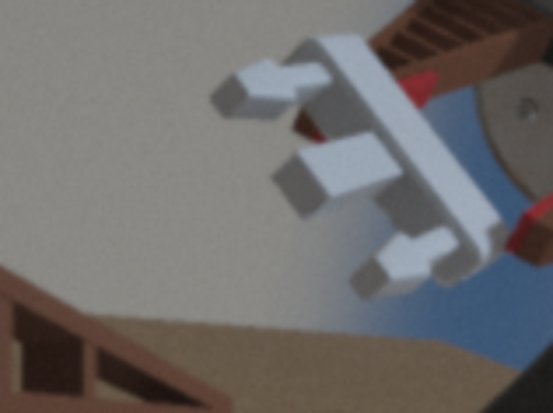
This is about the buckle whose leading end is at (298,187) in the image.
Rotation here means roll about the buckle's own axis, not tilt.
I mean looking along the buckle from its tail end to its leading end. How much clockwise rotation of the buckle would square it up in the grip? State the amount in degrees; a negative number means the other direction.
+23
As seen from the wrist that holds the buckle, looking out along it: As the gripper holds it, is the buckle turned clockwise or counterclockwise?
counterclockwise
